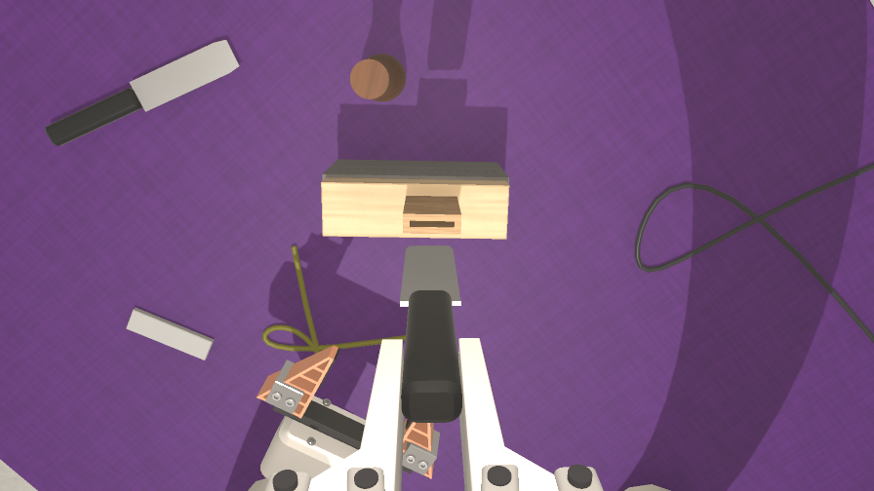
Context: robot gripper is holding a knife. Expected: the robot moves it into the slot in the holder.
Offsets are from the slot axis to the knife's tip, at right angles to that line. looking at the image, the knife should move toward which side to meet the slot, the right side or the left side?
the right side
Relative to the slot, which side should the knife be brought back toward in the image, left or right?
Right
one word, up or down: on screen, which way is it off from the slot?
down
